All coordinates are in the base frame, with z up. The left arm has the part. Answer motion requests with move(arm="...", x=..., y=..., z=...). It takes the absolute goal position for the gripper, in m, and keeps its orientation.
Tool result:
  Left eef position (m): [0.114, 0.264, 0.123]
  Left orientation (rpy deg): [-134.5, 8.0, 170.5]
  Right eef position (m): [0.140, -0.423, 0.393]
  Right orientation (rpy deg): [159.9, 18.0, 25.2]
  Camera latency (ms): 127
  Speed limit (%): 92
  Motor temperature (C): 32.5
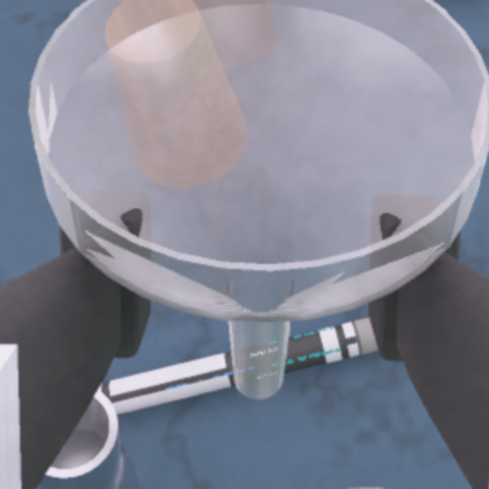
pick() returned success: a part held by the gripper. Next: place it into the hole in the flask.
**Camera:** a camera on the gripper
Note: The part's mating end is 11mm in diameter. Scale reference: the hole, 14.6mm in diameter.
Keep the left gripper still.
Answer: move(arm="left", x=0.114, y=0.264, z=0.123)
